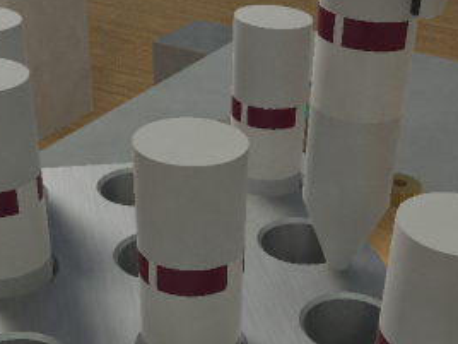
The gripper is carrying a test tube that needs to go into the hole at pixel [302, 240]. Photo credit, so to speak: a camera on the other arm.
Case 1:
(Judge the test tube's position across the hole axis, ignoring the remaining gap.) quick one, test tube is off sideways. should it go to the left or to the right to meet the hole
to the left
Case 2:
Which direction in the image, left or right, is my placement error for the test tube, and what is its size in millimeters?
Right, 11.7 mm
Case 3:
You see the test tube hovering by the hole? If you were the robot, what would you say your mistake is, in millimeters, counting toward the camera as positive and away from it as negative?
+12.4 mm
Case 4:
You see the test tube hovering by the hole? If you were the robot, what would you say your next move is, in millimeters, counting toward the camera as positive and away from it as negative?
-12.4 mm
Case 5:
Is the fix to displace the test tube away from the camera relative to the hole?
Yes
